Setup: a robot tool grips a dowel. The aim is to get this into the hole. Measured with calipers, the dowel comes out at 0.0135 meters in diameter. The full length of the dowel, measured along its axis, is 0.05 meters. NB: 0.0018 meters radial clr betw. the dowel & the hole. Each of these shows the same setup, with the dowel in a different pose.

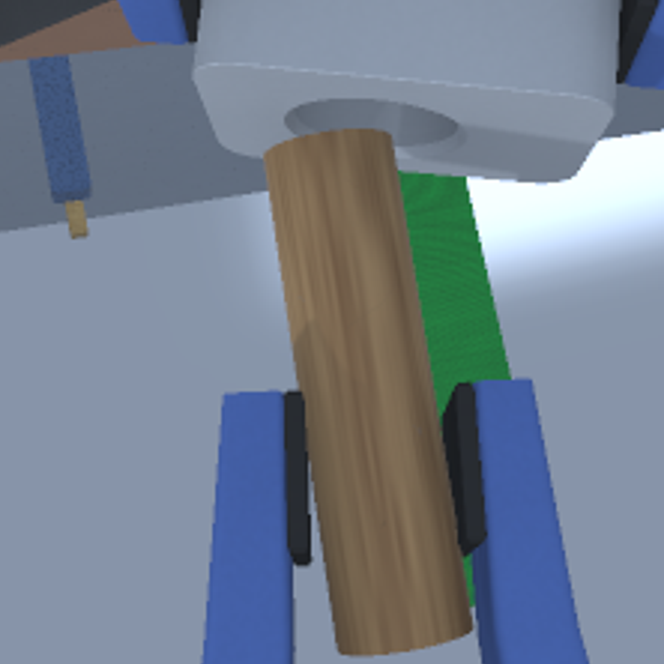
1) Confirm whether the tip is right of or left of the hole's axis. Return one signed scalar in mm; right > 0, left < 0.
-5

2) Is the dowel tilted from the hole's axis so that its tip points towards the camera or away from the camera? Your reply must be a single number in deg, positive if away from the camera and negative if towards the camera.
-3.1

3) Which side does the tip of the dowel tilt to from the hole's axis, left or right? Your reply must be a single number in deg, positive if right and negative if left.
-14.6
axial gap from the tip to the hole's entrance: 2 mm

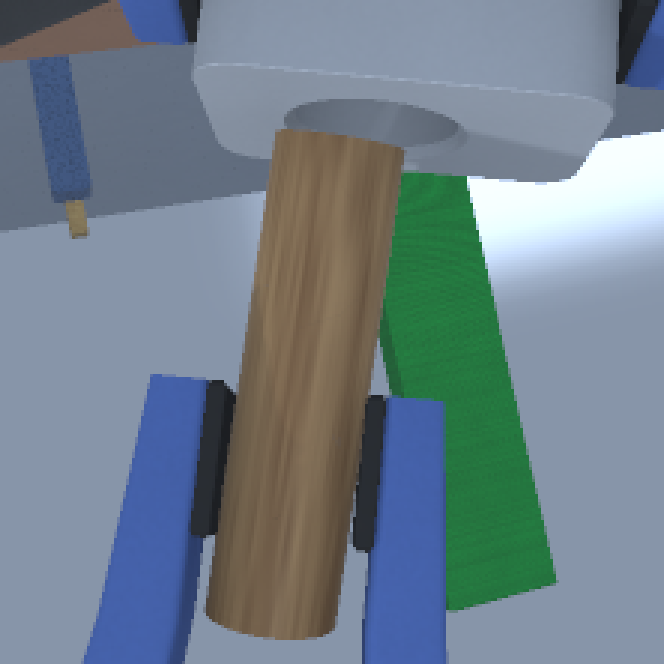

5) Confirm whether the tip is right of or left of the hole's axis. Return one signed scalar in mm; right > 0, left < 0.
-4

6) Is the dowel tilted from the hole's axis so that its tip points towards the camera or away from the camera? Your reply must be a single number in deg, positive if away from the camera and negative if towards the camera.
-11.9

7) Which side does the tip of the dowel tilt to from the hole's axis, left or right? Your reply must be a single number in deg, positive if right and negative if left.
+2.6
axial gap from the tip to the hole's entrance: 2 mm

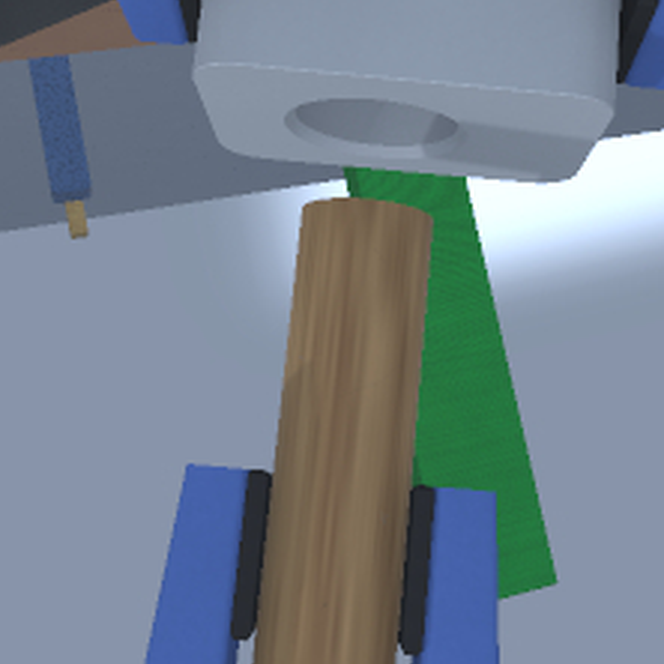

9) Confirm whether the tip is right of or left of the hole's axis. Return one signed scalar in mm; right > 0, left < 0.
0

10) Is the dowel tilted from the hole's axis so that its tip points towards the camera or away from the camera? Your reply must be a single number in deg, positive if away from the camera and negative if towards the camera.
0.0

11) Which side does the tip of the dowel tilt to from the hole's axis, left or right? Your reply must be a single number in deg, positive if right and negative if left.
0.0
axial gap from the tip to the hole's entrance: 9 mm

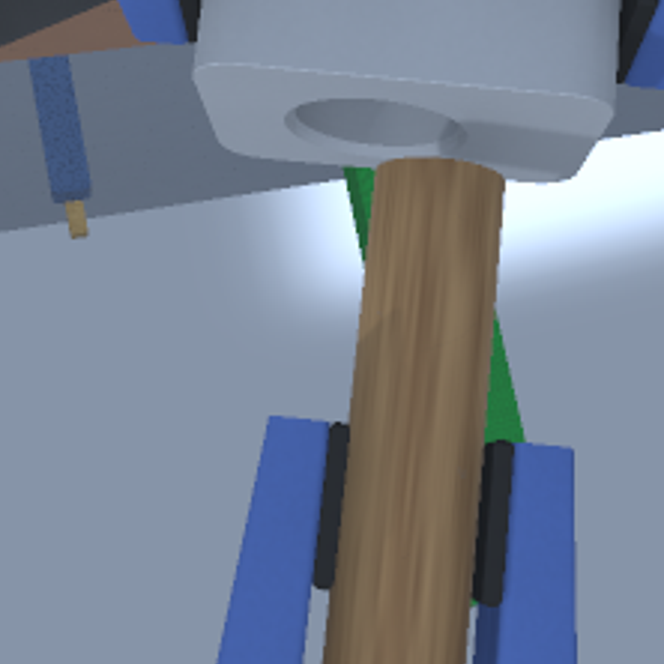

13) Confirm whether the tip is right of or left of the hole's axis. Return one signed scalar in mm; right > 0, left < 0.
+7

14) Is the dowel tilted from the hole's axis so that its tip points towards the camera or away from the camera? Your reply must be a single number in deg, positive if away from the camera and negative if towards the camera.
+0.3

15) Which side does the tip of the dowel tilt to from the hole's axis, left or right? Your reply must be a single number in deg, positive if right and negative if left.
+0.7
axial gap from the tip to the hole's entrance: 4 mm

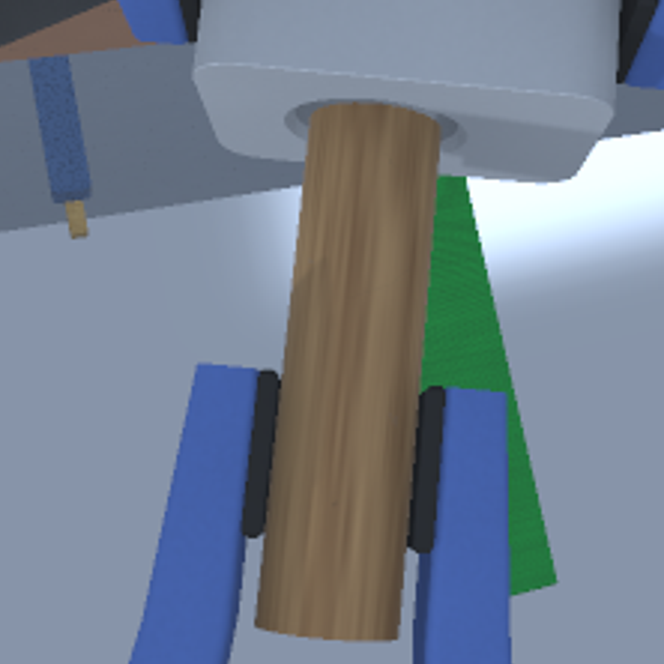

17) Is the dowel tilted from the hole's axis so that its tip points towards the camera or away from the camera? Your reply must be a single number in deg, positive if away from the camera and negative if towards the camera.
0.0

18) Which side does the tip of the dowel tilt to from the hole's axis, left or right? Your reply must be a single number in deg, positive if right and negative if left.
0.0
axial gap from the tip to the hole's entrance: 0 mm

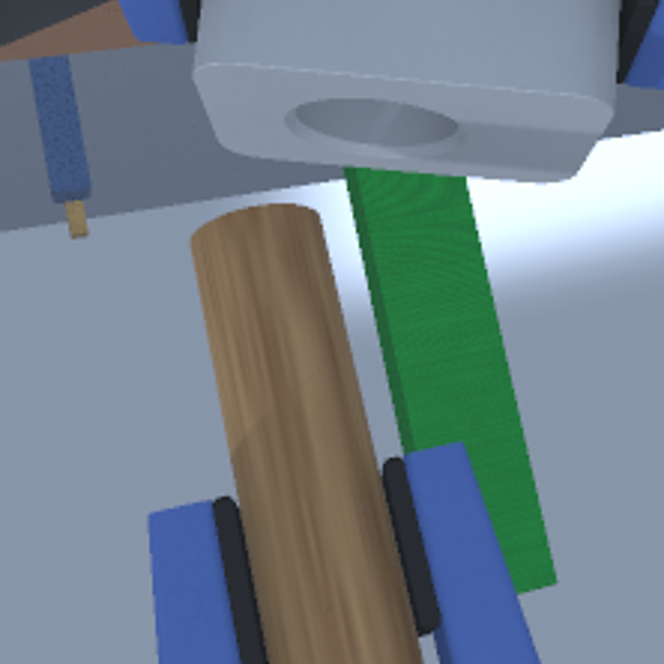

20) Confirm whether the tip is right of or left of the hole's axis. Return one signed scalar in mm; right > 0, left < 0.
-11

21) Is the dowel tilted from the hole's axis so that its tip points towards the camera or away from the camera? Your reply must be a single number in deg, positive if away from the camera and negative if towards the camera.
+9.7

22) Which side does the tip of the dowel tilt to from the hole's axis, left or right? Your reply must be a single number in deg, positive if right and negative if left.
-17.6
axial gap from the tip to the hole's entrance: 12 mm

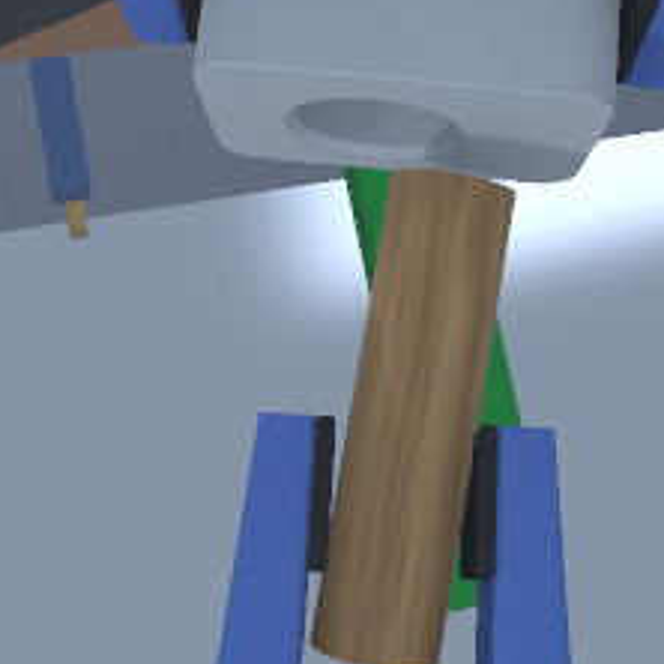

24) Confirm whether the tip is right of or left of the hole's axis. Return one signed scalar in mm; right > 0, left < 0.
+9

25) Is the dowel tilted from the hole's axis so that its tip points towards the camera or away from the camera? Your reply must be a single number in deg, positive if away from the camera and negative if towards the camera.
-6.6

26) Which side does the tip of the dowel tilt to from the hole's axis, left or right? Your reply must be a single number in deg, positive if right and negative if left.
+4.7
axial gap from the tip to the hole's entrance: 4 mm

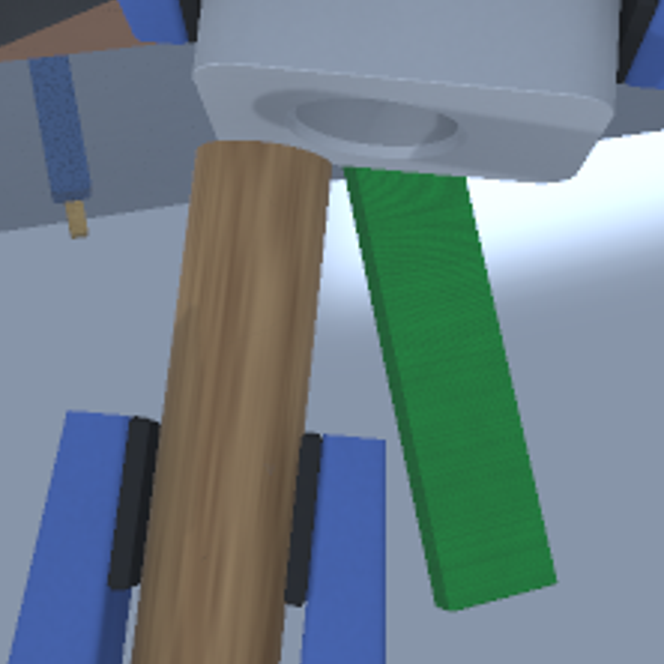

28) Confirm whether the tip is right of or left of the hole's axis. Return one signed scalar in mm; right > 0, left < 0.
-11

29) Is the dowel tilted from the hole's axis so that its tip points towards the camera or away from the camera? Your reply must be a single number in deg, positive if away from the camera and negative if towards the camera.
-1.7

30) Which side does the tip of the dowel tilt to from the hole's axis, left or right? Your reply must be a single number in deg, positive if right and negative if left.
0.0
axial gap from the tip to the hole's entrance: 6 mm
